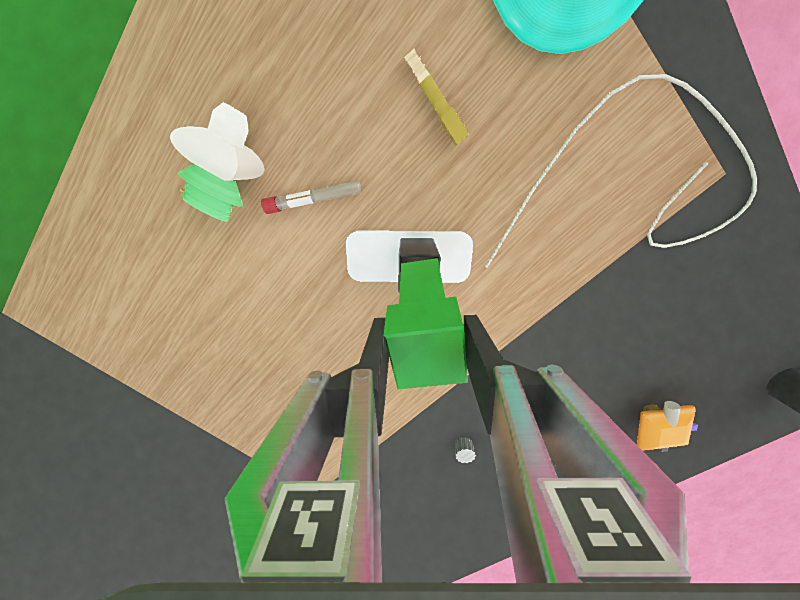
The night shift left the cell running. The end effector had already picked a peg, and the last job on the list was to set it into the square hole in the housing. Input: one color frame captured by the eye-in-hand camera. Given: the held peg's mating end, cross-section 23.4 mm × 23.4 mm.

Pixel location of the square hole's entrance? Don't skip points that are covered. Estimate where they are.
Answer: (419, 274)
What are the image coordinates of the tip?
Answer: (421, 276)
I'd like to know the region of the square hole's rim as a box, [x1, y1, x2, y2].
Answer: [400, 256, 438, 292]
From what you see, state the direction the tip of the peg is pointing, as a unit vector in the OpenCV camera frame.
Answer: [0.03, -0.53, 0.85]
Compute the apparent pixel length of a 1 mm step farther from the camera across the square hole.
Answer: 1.3
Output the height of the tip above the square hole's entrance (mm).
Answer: 22.4
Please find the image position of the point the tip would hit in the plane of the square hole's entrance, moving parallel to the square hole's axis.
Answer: (420, 266)
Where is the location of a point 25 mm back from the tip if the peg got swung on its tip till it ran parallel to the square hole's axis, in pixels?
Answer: (423, 290)
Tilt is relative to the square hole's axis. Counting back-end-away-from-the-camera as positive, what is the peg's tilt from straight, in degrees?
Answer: 8 degrees
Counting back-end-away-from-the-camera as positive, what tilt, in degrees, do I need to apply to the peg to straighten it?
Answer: -8 degrees
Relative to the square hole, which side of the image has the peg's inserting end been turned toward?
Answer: Right
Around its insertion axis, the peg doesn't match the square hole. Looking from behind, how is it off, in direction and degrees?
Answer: Counter-clockwise by 10°
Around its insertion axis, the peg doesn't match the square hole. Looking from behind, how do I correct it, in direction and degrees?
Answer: Clockwise by 10°
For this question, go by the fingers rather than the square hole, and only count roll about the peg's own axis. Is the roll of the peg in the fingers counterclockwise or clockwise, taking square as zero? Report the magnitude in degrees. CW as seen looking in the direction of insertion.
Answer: 7° counterclockwise
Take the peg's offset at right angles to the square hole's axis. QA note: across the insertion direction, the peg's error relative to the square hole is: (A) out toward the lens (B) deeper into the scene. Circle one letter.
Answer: A
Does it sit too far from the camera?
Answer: No.
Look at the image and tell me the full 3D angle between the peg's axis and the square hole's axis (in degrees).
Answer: 9
